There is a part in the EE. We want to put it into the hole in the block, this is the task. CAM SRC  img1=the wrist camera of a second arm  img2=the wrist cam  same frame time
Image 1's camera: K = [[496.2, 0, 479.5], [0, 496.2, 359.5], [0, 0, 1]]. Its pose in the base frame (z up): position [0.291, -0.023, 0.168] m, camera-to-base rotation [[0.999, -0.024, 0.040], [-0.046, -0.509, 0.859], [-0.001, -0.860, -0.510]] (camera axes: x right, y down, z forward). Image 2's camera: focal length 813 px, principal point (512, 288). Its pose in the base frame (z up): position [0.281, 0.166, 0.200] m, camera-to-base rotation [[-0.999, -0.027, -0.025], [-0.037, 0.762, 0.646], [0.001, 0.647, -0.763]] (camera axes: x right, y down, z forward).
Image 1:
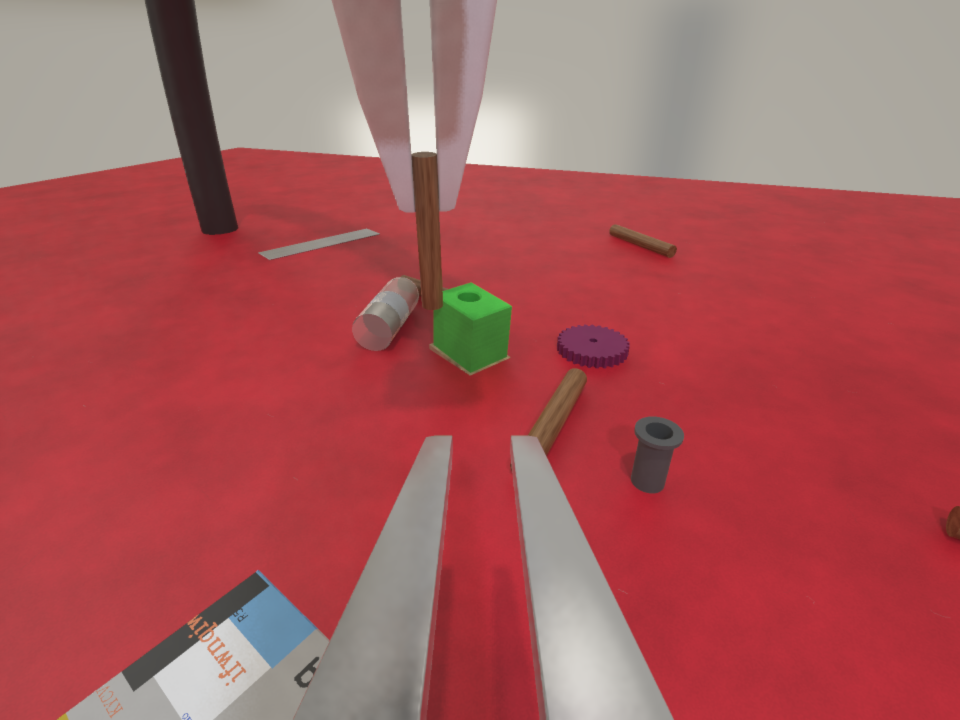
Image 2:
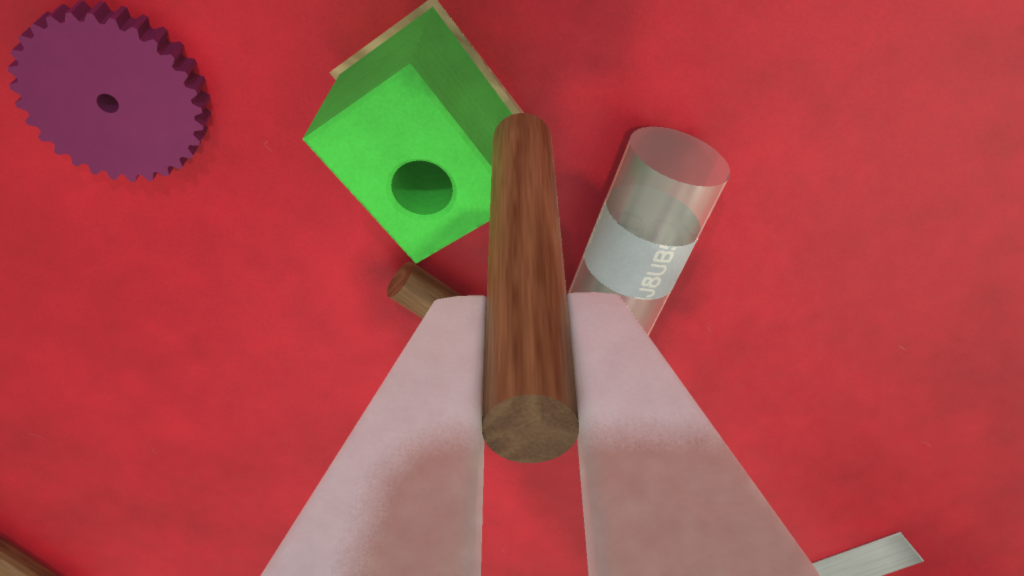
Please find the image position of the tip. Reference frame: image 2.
(522, 140)
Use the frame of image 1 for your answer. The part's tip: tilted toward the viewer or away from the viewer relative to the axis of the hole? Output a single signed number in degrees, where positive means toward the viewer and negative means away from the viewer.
0
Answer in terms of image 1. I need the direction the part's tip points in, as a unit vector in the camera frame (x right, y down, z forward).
[0.00, 0.82, 0.57]
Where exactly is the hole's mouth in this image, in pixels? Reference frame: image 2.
(421, 190)
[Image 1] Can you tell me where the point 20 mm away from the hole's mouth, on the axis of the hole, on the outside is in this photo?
(470, 266)
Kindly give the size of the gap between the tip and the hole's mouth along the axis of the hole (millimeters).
0.5
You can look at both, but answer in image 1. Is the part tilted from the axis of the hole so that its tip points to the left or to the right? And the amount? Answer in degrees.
3° right
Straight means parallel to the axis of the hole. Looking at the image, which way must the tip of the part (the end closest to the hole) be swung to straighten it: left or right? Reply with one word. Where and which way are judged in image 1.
left
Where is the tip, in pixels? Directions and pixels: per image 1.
(432, 305)
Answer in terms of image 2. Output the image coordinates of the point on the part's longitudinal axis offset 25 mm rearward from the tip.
(523, 197)
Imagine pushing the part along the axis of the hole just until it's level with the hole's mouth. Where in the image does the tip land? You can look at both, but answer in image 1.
(432, 305)
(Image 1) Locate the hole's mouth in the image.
(469, 295)
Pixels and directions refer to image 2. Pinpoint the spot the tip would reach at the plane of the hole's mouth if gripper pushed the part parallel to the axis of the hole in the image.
(522, 139)
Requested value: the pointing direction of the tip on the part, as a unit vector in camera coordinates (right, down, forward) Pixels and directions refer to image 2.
[0.00, -0.59, 0.81]
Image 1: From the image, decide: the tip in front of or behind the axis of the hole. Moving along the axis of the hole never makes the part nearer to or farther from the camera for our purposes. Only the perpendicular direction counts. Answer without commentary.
In front
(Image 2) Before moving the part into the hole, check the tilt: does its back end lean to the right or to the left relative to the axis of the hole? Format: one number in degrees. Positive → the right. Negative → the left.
3
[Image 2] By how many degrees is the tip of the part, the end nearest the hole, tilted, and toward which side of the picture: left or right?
3° to the left
